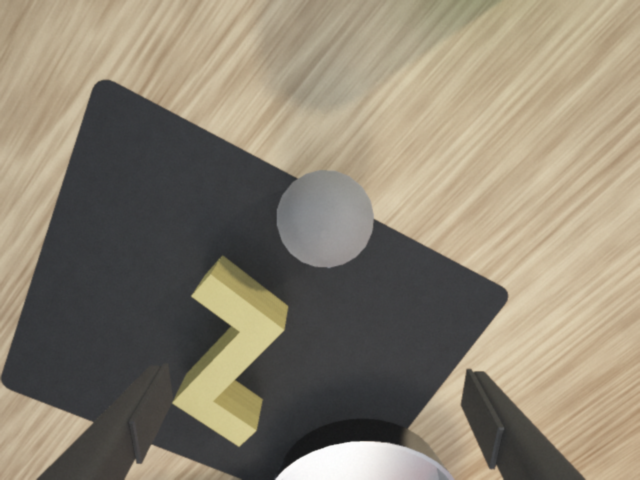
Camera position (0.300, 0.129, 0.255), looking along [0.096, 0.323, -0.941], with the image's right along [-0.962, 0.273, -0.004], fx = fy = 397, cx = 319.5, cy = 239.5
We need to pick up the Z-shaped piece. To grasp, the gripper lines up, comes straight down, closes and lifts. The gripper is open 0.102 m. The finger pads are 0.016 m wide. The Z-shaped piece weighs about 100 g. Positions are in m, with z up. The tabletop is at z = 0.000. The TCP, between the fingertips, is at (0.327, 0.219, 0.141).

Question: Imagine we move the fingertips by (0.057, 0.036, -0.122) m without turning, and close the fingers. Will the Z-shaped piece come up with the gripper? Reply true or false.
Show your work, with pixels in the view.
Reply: Open fingertips: (177, 321) and (327, 324)
Their height above the table: 0.019 m
Way in: clear.
The fingers overlap it by 0.012 m from their tips.
Width at the pads: 0.037 m
Once gripped, the pads press on it about 20° from head-on.
Weight: about 100 g
Center of mass: (231, 353), 0.036 m horizontally from the middle of where it's gripped
The pads can hold that.
Answer: true
